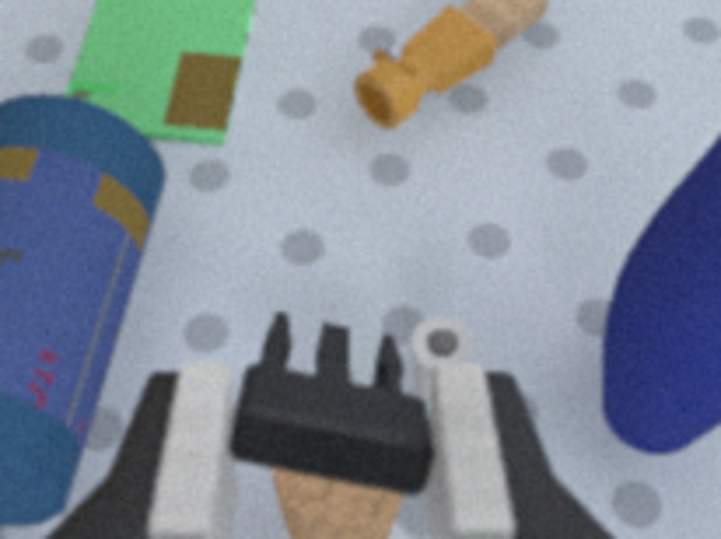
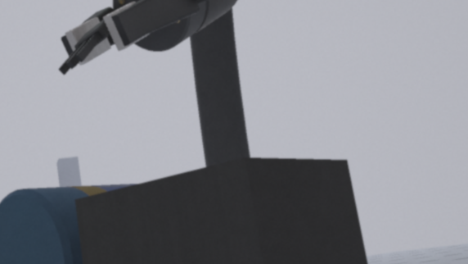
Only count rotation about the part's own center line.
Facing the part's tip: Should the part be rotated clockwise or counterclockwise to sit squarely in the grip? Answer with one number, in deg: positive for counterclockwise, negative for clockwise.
-12.5

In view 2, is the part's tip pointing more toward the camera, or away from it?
Toward

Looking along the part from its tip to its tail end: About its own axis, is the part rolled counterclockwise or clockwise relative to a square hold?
Counterclockwise
